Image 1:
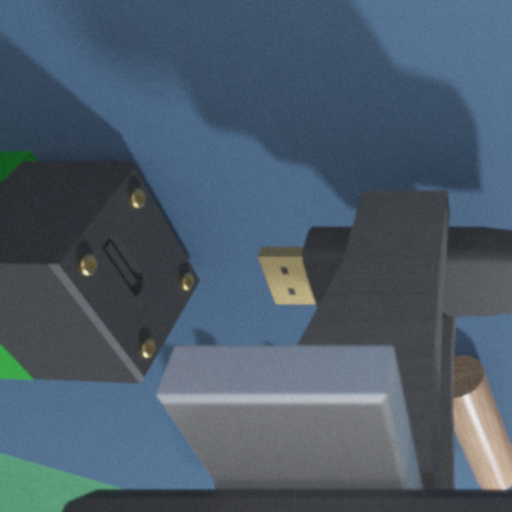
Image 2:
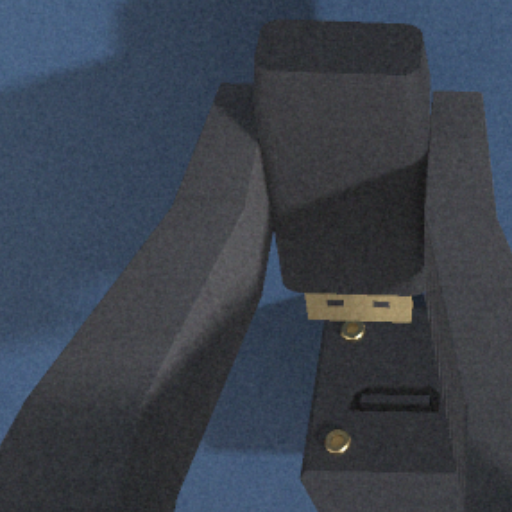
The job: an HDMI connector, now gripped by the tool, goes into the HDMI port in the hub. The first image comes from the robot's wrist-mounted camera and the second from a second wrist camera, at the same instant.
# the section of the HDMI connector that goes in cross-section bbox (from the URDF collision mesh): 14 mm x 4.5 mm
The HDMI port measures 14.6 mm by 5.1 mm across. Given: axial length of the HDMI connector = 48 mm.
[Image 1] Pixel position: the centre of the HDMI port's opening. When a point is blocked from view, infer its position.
[125, 264]
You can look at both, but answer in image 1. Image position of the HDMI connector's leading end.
[268, 272]
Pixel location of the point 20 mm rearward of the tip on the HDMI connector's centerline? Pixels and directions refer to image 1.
[370, 272]
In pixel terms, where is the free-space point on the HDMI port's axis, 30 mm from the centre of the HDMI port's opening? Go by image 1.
[262, 266]
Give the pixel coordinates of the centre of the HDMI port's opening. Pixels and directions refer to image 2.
[394, 396]
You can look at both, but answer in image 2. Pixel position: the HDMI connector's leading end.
[361, 308]
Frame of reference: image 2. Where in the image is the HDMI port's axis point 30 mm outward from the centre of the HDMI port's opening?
[365, 304]
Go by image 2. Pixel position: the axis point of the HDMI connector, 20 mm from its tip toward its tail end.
[353, 215]
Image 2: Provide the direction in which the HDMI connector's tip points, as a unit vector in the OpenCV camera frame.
[-0.05, 0.67, 0.74]
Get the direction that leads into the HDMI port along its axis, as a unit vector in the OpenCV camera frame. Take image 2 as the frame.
[0.05, 0.59, 0.81]
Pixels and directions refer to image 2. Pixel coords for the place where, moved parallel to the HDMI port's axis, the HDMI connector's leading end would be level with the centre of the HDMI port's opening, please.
[393, 406]
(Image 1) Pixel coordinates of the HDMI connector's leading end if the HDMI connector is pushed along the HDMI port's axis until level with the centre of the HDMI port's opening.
[121, 270]
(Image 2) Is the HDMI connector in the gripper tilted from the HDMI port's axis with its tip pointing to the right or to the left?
left
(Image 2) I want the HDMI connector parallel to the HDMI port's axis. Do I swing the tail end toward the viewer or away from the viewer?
toward
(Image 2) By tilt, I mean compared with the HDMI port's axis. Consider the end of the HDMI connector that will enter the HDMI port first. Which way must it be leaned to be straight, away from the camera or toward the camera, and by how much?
Away from the camera, 4.1°
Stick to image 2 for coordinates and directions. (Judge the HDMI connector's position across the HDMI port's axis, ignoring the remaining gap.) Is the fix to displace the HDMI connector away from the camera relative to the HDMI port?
Yes
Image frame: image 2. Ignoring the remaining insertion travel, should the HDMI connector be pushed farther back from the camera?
Yes.
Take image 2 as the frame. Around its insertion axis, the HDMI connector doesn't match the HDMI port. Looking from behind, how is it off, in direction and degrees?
Counter-clockwise by 2.4°
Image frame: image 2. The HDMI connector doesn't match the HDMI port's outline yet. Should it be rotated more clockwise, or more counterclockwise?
It should be rotated more clockwise.
